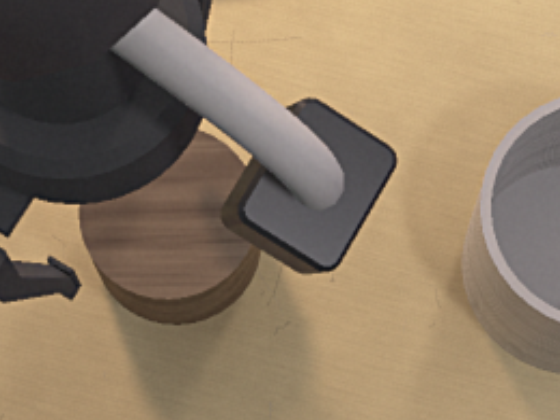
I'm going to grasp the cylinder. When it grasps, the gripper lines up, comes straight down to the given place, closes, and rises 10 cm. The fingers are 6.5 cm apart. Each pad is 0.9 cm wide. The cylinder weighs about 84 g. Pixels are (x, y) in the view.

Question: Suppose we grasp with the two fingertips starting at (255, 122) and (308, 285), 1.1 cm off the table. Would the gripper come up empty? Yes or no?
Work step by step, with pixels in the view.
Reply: Way in: clear.
Between the pads: nothing. They close 0.5 cm to the side of it.
Answer: Yes
